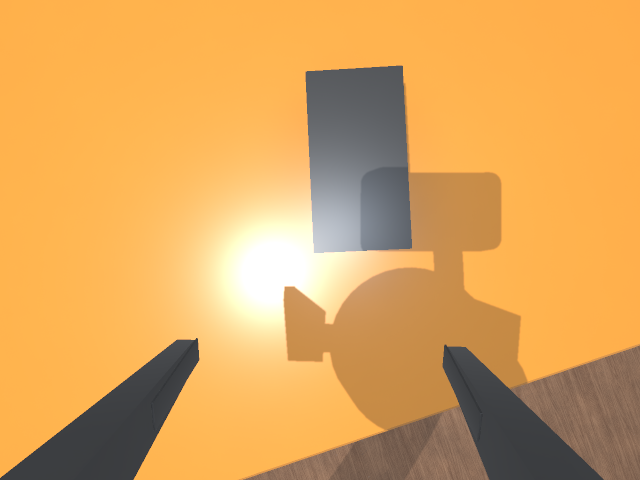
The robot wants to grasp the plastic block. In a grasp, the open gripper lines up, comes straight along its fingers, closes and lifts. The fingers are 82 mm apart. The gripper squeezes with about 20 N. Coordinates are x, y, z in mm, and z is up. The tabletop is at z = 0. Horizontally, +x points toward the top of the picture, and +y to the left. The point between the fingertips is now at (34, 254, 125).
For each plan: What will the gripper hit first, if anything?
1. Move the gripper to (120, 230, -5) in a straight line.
The table
